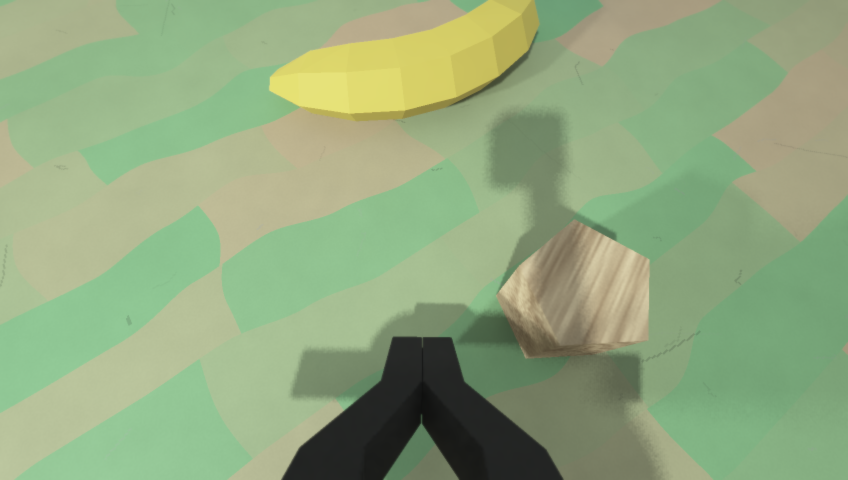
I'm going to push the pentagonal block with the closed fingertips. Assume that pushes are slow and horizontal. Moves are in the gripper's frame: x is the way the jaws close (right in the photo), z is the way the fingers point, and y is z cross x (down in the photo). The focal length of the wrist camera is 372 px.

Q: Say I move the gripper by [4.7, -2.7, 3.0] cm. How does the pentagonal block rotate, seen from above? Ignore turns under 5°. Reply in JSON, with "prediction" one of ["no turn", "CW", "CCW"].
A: {"prediction": "CW"}
